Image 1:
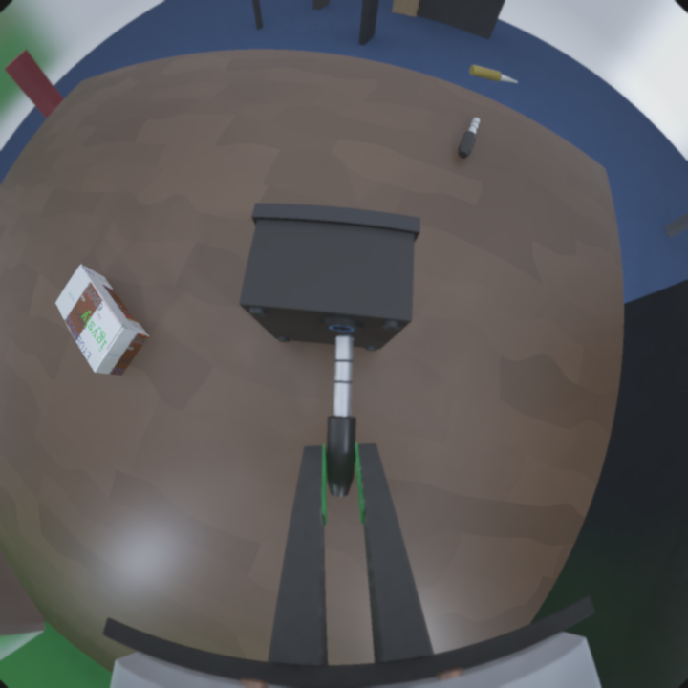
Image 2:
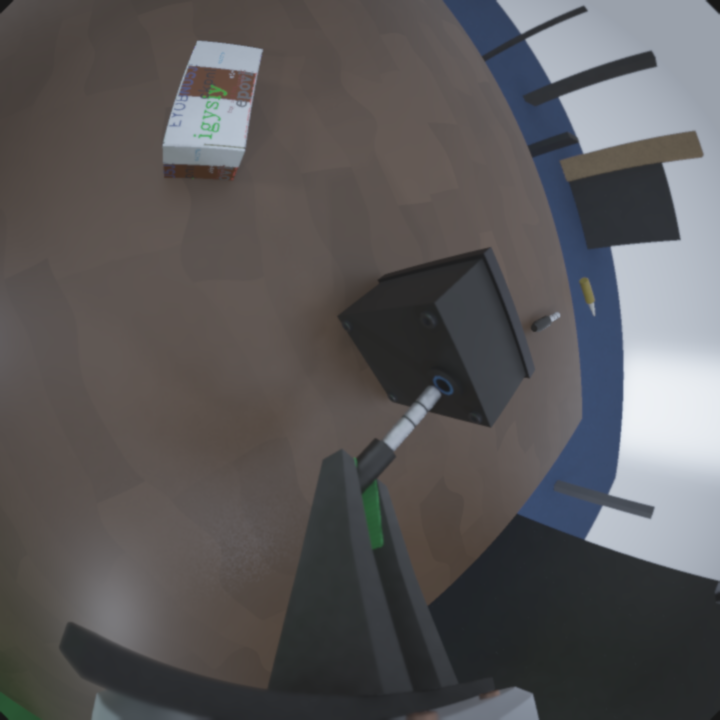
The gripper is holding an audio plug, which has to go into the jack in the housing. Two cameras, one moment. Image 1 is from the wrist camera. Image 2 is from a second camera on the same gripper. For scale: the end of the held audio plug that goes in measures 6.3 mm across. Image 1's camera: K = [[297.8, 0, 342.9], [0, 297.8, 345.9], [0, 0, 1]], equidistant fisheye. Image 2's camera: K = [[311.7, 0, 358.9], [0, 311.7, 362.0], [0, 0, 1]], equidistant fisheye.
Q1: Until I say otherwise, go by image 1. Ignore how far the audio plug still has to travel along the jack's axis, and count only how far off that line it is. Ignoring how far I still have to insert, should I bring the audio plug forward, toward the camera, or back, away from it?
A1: I should bring it forward.

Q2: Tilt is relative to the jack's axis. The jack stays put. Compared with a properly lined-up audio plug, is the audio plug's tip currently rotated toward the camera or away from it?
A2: The tip is rotated 3° toward the camera.

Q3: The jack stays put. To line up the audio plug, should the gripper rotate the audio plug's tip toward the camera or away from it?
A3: Rotate the tip 3° away from the camera.

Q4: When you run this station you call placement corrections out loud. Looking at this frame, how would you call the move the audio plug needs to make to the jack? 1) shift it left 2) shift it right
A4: 1

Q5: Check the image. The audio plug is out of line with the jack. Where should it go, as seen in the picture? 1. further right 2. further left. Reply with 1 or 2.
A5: 2

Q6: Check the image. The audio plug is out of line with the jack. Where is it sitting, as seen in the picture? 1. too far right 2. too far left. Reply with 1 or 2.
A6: 1

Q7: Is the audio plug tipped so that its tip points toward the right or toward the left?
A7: Its tip points toward the left.

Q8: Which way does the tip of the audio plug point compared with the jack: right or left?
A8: Left

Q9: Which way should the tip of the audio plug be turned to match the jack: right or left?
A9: Right
